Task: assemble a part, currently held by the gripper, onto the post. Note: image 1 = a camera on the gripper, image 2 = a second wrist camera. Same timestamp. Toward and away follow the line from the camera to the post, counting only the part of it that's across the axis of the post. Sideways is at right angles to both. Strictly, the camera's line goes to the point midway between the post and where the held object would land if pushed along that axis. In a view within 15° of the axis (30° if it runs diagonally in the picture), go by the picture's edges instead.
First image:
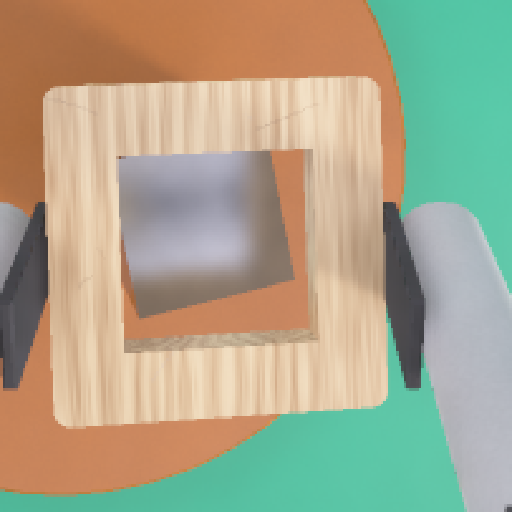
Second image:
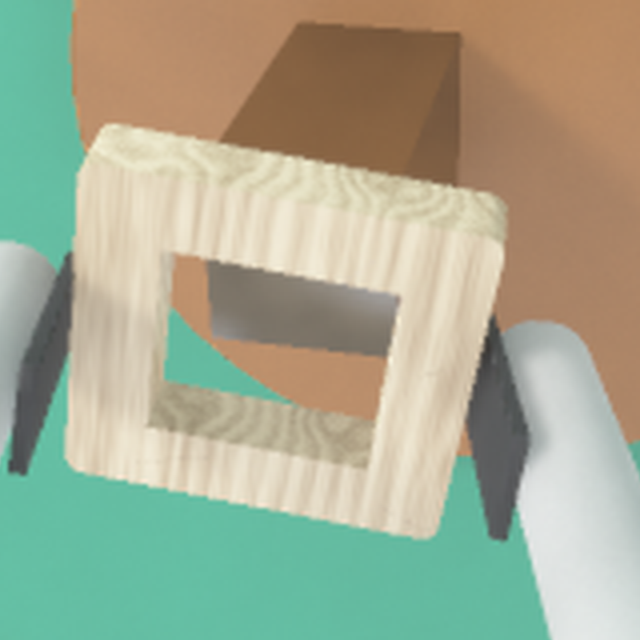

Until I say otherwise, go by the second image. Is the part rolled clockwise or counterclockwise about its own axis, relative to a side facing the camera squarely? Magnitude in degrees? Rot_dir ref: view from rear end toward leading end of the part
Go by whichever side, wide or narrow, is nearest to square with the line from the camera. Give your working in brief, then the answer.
Across its leading end, its midline runs from (91, 281) to (473, 354)
Square to the camera, that would run from (92, 267) to (469, 367)
So it's rolled about 5° counterclockwise
=> Counterclockwise, 5 degrees
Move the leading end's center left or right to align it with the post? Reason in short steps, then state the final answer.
Leading end at (281, 317), post at (300, 265)
Gap along the axis ≈ 12.6 mm
Pushed straight on, it lands at (306, 265)
Its miss has a component of 4.9 px right
Scale that way ≈ 7.75 px/mm
Offset = 4.9 / 7.75 = 0.6 mm
=> Left
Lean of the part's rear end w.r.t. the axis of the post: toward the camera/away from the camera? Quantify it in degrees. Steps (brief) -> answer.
Leading end at (281, 317)
10 mm back along its center line: (266, 371)
If it were straight, that would be at (258, 364)
The difference has a component of 3.6 px away from the camera
At about 6.8 px/mm, that's 3.6 / 6.8 = 0.5 mm
Its rear end leans asin(0.5 / 10) = 3° that way, so its leading end points toward the camera
=> Away, 3 degrees
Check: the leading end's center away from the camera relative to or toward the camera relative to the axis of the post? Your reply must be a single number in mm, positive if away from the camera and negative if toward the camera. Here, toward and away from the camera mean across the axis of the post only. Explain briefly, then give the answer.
The second image: leading end at (281, 317), post at (300, 265)
The first image: leading end at (213, 241), post at (202, 222)
Let g be the gap along the axis, d the offset away from the second image's camera, and s the offset to the right in the second image
s ≈ 0.6 mm
In the second image it looks 6.7 mm out along the axis: 0.57 g + 0.82 d = 6.7
In the first image it looks 3.2 mm out along the axis: 0.27 g - 0.57 d - 0.78 s = 3.2
Solving: g = 12.5 mm, d = -0.5 mm
=> -0.5
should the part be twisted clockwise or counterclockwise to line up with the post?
counterclockwise
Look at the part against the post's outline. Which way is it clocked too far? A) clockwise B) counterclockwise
A
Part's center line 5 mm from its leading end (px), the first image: (216, 246)
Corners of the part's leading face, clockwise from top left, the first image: (44, 86), (366, 75), (375, 390), (56, 411)
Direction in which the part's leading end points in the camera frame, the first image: [-0.13, -0.03, 0.99]
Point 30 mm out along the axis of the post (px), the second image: (234, 402)
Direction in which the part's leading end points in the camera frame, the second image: [0.14, -0.54, 0.83]
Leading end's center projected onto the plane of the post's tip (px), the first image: (198, 224)
